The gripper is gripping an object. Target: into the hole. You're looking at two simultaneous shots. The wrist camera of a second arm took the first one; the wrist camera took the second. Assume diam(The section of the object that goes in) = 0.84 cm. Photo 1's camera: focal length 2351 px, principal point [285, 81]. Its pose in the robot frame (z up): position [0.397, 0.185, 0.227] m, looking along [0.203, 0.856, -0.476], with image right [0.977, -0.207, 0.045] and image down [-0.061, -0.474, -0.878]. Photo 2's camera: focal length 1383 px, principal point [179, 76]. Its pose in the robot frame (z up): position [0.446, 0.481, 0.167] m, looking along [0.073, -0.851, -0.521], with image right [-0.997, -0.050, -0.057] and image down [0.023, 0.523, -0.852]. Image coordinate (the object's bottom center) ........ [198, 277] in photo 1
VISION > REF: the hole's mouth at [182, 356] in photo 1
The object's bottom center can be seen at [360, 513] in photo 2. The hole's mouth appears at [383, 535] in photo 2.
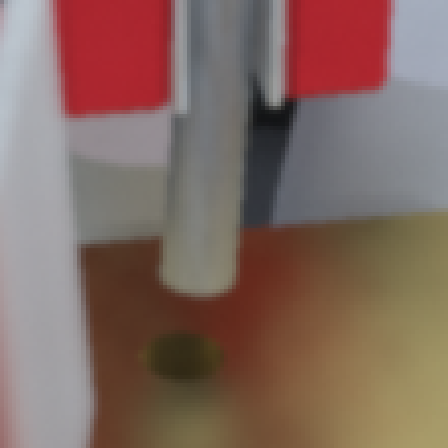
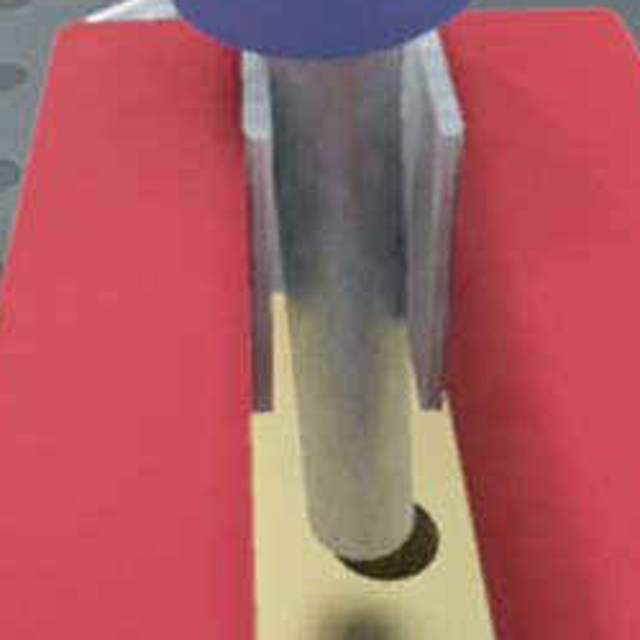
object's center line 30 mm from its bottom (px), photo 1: [216, 32]
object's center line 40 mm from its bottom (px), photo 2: [334, 118]
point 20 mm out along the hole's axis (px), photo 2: [388, 359]
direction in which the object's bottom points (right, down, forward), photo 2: [0.12, 0.80, 0.59]
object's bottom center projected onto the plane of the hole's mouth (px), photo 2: [359, 577]
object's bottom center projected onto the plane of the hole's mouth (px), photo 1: [196, 333]
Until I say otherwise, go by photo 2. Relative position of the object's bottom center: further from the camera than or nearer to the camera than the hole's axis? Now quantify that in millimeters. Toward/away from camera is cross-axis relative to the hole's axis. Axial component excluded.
nearer, 4.5 mm
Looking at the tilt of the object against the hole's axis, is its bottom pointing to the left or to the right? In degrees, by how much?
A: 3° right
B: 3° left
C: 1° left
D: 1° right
A
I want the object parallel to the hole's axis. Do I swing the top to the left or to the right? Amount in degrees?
right, 3°
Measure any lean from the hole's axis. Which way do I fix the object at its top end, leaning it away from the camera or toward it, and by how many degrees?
Away from the camera, 5°
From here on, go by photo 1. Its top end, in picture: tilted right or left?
right
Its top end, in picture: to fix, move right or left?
left
